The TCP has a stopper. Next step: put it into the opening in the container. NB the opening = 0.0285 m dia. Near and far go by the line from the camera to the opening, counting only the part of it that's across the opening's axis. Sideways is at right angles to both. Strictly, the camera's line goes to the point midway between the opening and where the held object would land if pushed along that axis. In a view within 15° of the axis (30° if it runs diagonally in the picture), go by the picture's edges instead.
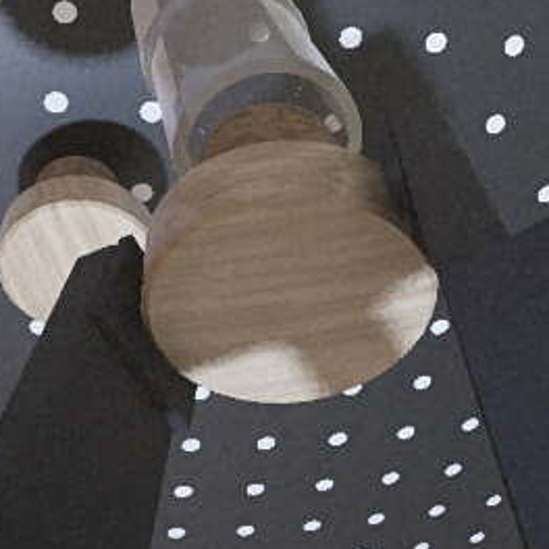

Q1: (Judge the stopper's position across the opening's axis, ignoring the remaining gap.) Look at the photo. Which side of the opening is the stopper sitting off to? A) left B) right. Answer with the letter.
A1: A
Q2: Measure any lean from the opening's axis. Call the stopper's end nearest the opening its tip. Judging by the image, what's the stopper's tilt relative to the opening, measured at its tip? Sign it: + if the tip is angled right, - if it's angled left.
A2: 9°
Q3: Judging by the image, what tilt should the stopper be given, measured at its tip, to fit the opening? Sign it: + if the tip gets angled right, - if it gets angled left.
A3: -9°
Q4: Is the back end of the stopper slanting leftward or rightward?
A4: It slants leftward.
